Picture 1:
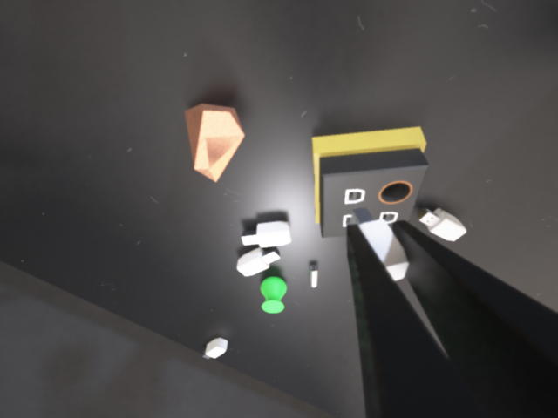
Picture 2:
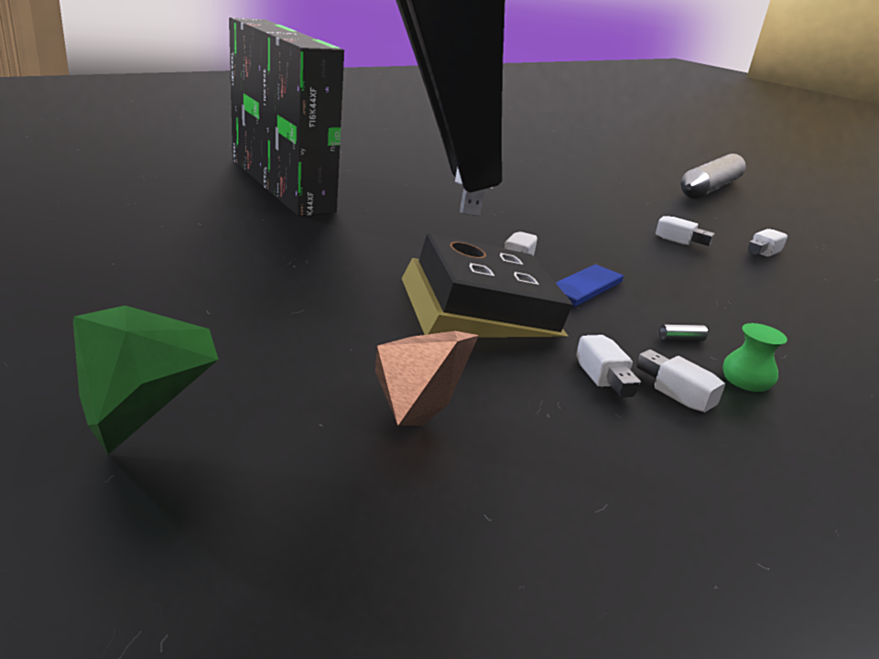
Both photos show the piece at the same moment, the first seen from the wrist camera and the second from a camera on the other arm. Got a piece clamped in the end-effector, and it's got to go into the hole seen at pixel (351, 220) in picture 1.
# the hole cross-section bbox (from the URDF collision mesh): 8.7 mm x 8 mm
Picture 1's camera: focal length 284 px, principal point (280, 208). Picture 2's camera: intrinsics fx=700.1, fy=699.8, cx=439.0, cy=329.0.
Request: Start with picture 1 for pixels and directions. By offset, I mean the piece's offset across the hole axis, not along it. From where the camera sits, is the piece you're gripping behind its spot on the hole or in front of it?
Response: In front
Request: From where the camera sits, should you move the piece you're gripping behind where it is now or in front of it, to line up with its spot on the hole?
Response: Behind
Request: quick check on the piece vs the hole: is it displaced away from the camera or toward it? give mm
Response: toward the camera, 39 mm
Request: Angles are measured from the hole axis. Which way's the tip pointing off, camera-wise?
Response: Away from the camera.
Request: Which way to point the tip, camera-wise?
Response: Toward the camera.
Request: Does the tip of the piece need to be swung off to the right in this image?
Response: Yes.
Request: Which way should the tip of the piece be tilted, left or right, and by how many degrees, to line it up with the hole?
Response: Right, 12.3 degrees
